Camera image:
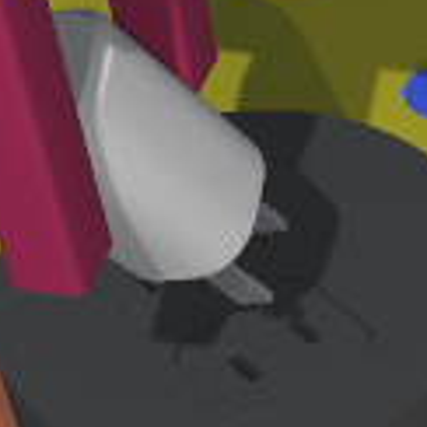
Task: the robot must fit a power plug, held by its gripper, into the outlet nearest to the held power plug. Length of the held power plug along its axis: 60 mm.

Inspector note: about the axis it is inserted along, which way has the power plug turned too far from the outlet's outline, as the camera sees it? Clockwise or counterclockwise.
counterclockwise

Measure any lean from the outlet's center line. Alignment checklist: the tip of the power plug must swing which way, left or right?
left

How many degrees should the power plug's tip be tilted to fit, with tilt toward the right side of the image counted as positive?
-28°

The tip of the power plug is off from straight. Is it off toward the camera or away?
away

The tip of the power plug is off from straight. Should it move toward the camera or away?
toward

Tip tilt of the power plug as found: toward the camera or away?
As found, the tip is tilted 13° away from the camera.
